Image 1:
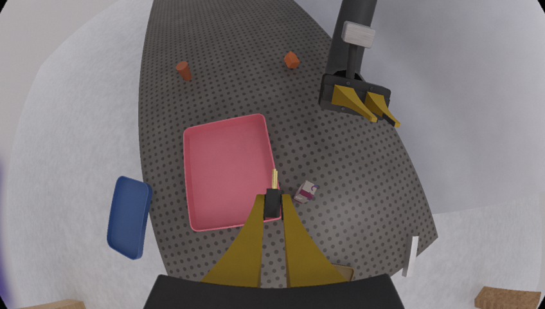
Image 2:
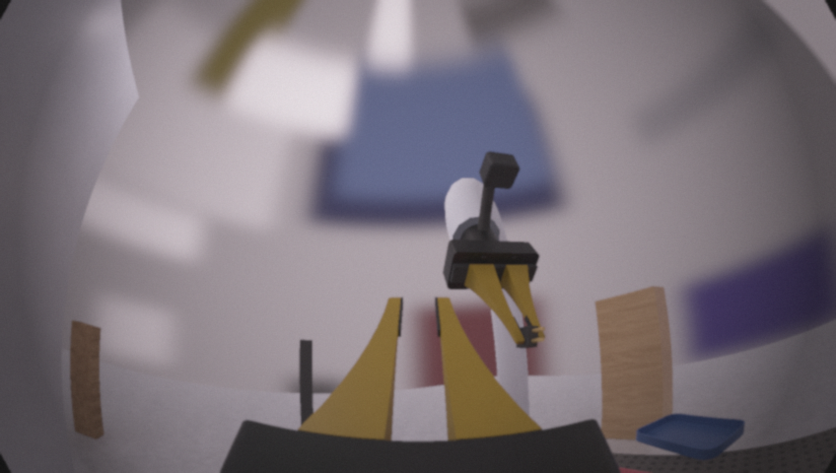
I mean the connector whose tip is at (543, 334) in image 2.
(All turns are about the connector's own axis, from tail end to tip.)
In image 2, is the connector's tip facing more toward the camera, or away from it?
toward
